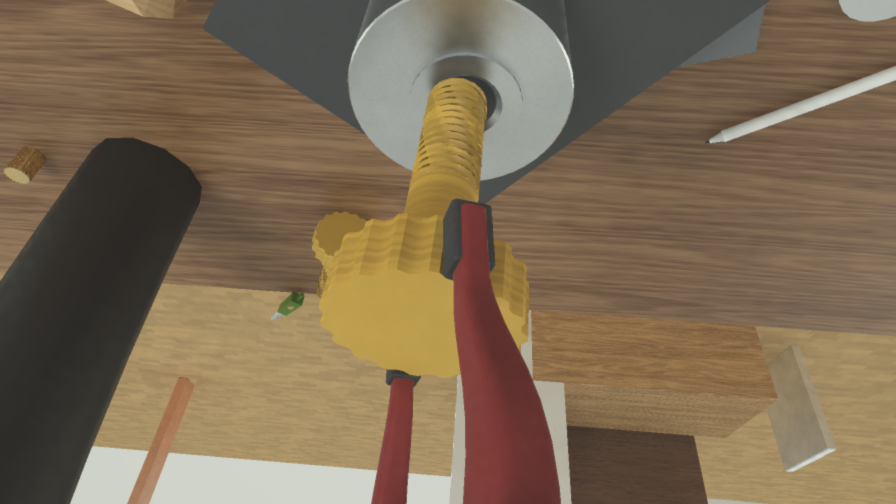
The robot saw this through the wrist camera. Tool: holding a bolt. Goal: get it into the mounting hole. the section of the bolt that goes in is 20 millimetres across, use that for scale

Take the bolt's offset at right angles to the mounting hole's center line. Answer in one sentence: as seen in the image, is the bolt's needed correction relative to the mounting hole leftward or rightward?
Its needed correction is rightward.
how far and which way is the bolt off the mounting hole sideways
2.7 mm left
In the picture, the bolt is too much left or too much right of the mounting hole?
Too much left
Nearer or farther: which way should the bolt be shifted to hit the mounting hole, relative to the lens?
Farther
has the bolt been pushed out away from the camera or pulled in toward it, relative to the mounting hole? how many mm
pulled in toward the camera, 3.5 mm
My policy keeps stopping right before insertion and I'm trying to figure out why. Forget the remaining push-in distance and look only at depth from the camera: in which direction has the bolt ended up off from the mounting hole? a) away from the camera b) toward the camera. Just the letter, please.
b
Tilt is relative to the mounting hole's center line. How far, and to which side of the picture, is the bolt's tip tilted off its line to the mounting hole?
2° to the right
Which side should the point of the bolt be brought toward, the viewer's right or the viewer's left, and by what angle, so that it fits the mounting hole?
The viewer's left, 2°
